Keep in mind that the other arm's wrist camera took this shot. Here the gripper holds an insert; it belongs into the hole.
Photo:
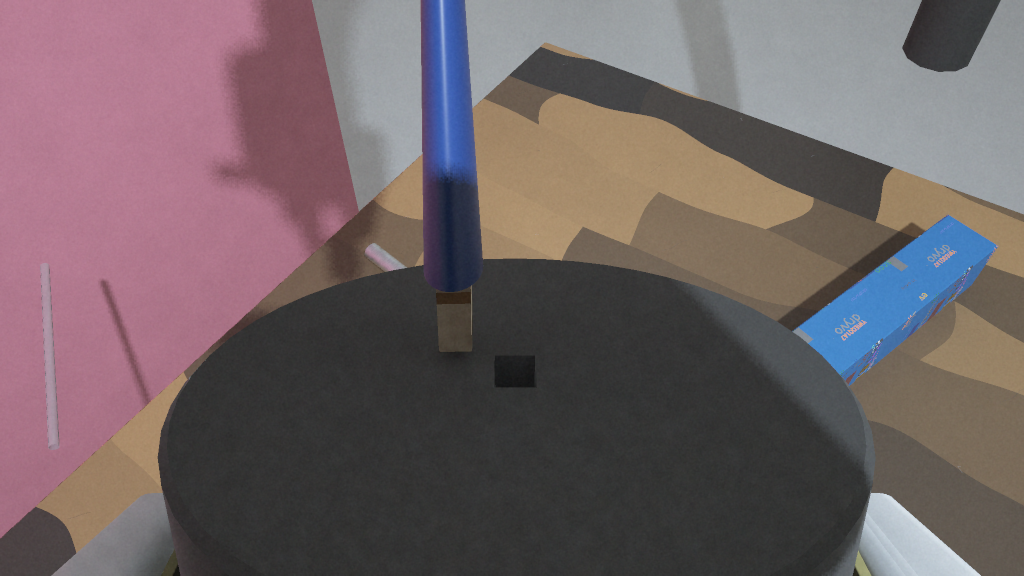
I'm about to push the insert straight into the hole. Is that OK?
Not yet. Move the insert 4.5 mm right and 3.5 mm towards the camera. Then slide it straight in.
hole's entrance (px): [515, 370]
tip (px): [456, 340]
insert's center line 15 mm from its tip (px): [449, 152]
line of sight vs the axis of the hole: 61°
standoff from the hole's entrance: 0.9 mm
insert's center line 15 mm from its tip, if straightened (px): [450, 153]
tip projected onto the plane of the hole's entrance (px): [456, 350]
